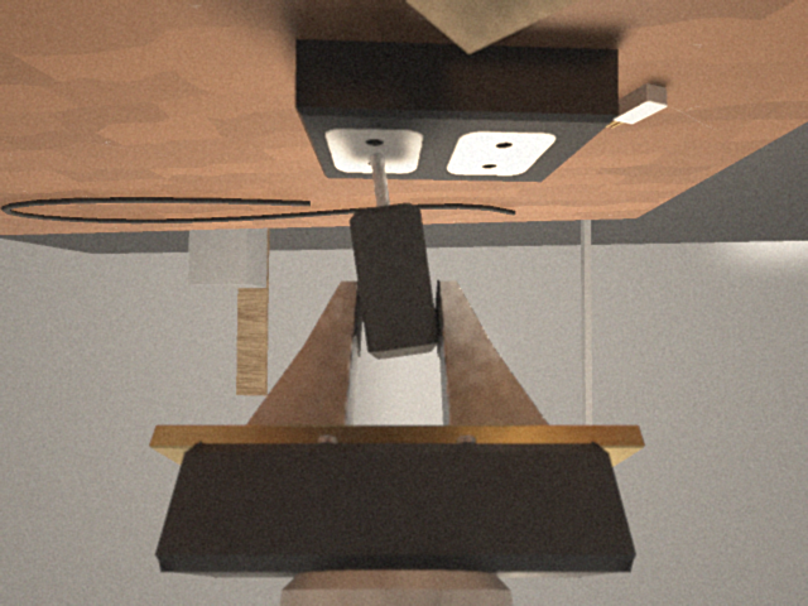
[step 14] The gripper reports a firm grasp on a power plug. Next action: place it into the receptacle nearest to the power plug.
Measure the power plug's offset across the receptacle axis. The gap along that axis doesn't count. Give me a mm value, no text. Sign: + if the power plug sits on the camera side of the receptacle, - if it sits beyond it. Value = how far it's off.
-3
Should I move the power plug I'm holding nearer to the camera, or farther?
I should move it nearer.
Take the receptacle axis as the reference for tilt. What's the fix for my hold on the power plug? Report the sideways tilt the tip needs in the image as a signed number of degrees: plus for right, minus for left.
8°
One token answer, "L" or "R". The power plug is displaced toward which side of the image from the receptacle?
R
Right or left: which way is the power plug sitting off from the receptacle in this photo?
right
